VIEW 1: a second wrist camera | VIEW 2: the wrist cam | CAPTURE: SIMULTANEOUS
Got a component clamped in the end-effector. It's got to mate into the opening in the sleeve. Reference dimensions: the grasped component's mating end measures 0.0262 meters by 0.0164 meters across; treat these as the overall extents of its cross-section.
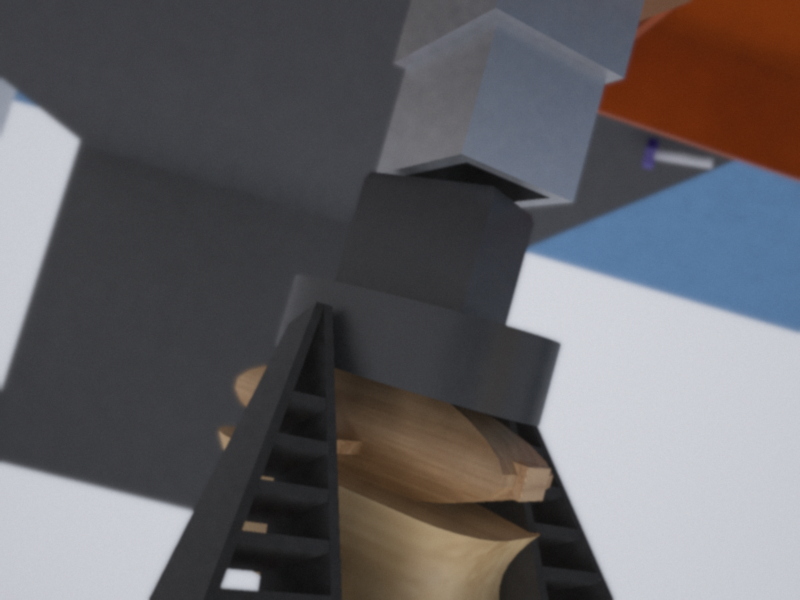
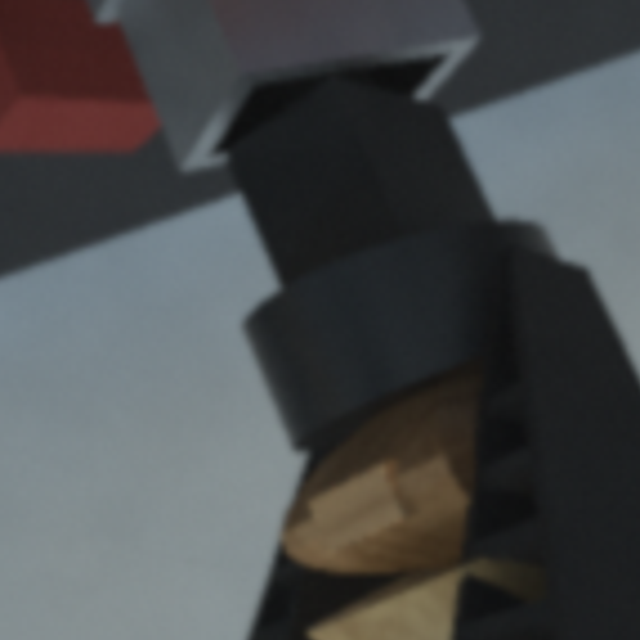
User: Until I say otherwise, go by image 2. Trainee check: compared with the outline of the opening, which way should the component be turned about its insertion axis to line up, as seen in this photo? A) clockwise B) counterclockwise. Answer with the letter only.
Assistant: B

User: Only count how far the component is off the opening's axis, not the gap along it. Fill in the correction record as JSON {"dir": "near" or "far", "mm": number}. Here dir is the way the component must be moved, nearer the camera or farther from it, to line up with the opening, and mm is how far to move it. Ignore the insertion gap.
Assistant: {"dir": "near", "mm": 2.5}

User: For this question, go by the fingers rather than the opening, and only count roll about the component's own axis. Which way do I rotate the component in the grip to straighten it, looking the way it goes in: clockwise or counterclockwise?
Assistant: counterclockwise

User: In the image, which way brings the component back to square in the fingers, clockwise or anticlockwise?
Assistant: anticlockwise

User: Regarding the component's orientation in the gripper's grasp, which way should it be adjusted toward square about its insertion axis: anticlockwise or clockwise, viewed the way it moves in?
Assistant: Anticlockwise
